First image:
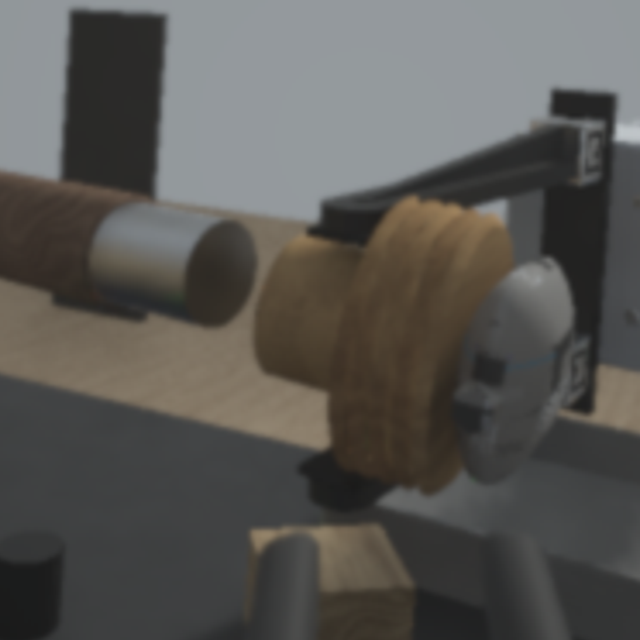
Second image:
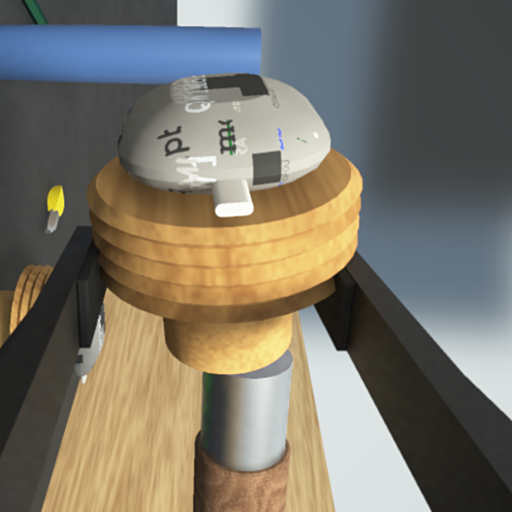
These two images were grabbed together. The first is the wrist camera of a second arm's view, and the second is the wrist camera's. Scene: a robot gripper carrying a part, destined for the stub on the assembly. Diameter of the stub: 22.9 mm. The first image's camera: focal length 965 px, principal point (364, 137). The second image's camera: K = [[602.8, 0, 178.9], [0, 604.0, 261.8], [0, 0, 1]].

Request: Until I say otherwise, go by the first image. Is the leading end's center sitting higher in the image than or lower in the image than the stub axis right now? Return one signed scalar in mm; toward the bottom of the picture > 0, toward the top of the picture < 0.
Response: +3.0
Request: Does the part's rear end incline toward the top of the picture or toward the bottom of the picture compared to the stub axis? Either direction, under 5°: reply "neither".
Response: neither
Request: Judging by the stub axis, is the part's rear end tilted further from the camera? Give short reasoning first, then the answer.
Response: If it were straight, the part would be seen about 54° from end-on
It's seen about 65° from end-on
Its rear end leans 65 - 54 = 11° further from the camera, so its leading end points nearer to the camera
So: yes
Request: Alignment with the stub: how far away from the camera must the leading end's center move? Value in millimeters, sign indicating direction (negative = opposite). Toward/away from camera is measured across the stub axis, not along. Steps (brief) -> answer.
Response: The first image: leading end at (288, 305), stub at (222, 274)
The second image: leading end at (227, 333), stub at (247, 354)
Let g be the gap along the axis, d the offset away from the first image's camera, and s the offset downward in the first image
s ≈ 3.0 mm
In the first image it looks 15.0 mm out along the axis: 0.77 g + 0.64 d - 0.01 s = 15.0
In the second image it looks 4.7 mm out along the axis: 0.87 g - 0.48 d + 0.1 s = 4.7
Solving: g = 10.8 mm, d = 10.5 mm
So: -10.5
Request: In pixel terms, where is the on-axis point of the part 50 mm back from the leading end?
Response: (520, 367)
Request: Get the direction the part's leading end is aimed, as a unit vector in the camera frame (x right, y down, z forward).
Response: [-0.91, -0.17, 0.38]
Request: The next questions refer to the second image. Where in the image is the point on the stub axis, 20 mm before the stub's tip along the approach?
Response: (252, 282)
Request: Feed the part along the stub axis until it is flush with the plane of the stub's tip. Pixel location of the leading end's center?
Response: (225, 372)
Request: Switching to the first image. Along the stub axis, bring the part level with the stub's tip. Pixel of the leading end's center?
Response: (249, 295)
